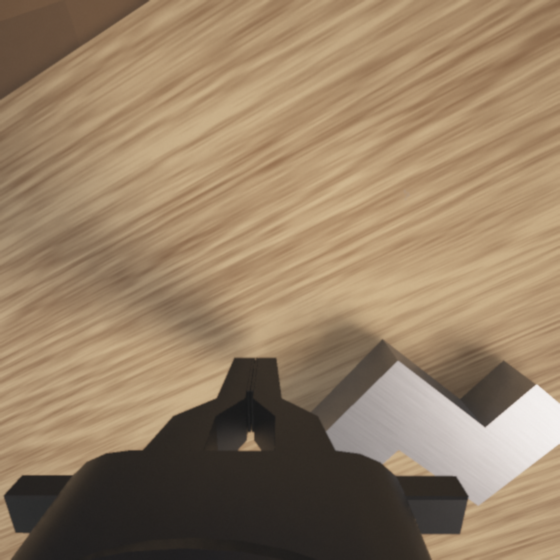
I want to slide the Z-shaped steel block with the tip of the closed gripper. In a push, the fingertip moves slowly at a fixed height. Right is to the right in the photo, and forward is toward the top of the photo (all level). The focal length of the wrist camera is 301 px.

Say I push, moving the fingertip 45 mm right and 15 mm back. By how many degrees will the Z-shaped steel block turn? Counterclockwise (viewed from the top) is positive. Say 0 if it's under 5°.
0

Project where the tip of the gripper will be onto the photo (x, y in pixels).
(364, 408)

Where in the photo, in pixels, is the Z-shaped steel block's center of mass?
(430, 423)

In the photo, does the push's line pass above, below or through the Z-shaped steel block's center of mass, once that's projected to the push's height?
Through it

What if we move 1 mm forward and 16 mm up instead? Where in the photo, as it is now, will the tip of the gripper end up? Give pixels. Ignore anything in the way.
(252, 400)

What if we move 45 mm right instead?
(368, 376)
